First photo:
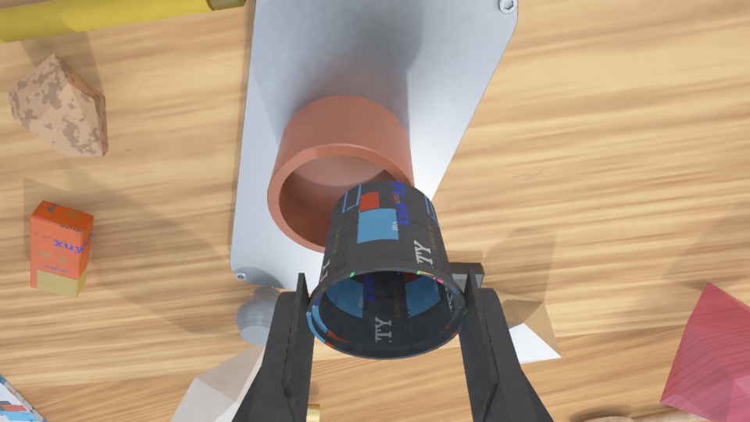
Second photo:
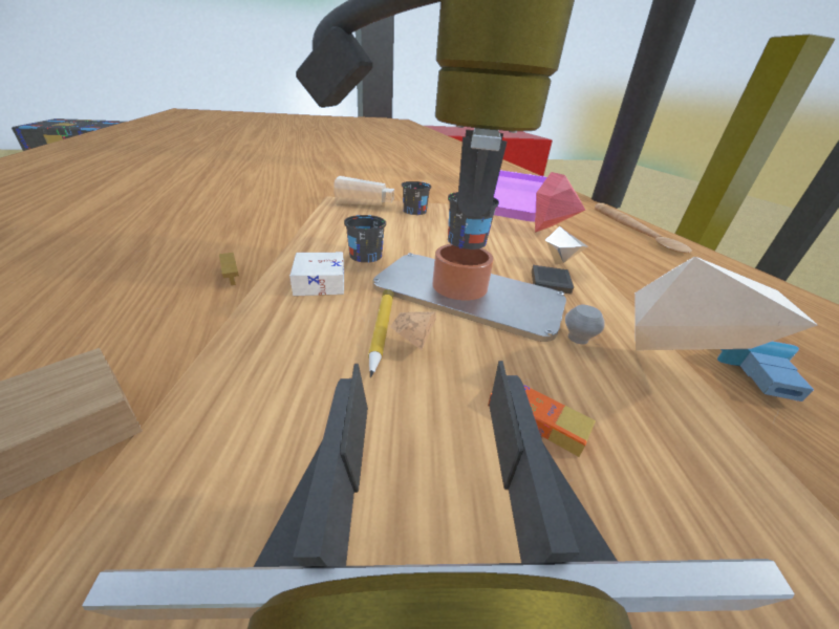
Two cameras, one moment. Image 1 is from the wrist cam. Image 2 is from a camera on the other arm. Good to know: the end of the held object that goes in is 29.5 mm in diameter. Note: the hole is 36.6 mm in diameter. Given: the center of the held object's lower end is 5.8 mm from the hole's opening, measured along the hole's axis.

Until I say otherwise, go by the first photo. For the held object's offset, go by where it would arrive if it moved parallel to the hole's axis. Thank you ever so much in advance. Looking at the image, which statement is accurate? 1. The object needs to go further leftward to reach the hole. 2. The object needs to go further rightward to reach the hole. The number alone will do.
1
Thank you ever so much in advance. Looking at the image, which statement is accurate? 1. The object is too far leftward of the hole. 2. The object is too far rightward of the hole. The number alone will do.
2
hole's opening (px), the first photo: (342, 206)
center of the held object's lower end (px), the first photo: (383, 221)
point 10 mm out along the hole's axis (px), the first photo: (340, 231)
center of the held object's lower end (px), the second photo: (466, 241)
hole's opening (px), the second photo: (464, 254)
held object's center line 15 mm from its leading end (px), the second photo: (469, 222)
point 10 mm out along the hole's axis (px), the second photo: (466, 241)
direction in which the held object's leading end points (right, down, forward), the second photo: [-0.07, 0.83, 0.55]
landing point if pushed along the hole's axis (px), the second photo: (465, 248)
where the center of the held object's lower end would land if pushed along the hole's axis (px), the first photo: (383, 207)
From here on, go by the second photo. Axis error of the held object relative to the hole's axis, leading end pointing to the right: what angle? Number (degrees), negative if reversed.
-0.5
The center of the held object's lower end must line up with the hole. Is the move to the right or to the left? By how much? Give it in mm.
left, 0.3 mm
